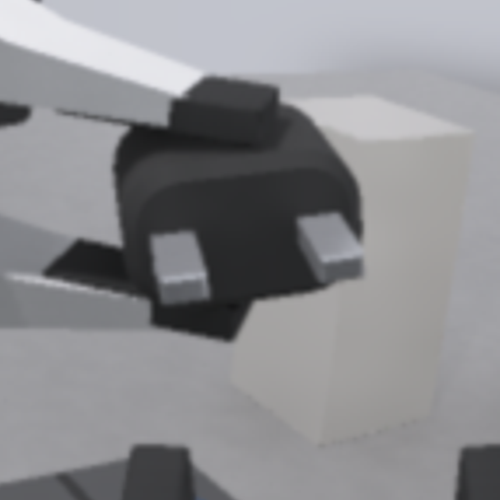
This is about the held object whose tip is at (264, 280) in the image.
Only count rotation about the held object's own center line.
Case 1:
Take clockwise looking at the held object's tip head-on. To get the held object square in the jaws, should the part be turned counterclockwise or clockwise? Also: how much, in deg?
11° clockwise
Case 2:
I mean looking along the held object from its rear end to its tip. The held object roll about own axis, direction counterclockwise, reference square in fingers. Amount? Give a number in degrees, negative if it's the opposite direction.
-11
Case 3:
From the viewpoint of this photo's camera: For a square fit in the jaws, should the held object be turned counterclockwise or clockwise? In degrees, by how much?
11° clockwise
